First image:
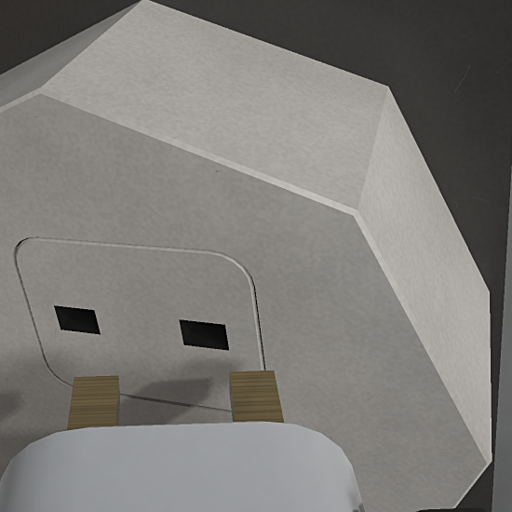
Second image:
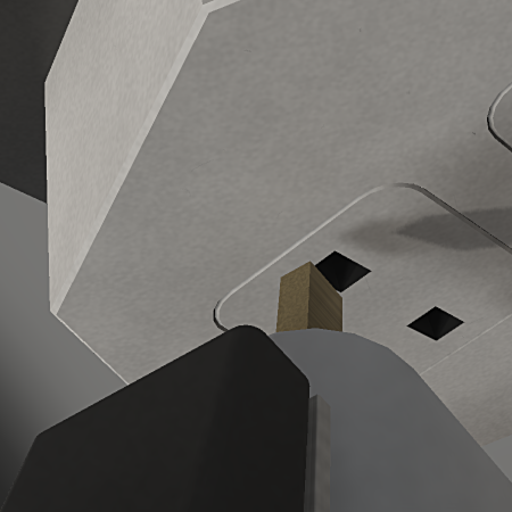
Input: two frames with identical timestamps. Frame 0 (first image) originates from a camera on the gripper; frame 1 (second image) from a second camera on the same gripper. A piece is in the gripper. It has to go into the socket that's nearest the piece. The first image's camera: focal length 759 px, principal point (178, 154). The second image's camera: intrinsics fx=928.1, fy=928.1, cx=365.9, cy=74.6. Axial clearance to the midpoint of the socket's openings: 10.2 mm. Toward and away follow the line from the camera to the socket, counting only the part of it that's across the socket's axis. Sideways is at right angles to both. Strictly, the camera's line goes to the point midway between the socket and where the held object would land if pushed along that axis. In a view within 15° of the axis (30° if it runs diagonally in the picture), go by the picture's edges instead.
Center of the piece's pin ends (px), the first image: (174, 381)
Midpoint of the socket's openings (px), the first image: (138, 327)
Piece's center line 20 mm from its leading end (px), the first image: (178, 501)
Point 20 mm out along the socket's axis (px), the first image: (84, 424)
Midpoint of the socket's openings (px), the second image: (389, 299)
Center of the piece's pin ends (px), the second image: (365, 346)
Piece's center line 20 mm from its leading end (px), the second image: (371, 491)
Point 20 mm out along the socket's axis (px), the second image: (438, 442)
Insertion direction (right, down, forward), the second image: [-0.26, -0.66, 0.71]
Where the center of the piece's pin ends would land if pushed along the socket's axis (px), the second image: (344, 275)
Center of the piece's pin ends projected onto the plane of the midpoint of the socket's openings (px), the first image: (196, 334)
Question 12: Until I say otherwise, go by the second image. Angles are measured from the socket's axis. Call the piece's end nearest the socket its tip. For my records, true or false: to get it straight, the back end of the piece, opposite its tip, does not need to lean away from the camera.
False
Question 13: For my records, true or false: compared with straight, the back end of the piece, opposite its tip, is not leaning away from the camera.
True
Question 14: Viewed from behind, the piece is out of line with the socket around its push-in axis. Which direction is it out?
Clockwise
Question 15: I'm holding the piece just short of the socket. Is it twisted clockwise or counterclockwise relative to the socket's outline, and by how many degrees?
Clockwise, 7 degrees.
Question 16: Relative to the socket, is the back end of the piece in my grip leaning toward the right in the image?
No
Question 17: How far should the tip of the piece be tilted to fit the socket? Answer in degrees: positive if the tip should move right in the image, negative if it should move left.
-10°
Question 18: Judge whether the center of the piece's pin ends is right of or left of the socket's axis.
Left
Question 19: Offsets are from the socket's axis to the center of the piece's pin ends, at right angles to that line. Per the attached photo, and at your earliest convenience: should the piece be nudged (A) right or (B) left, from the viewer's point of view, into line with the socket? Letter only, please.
A
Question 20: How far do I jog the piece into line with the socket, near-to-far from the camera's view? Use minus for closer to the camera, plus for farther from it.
+9 mm
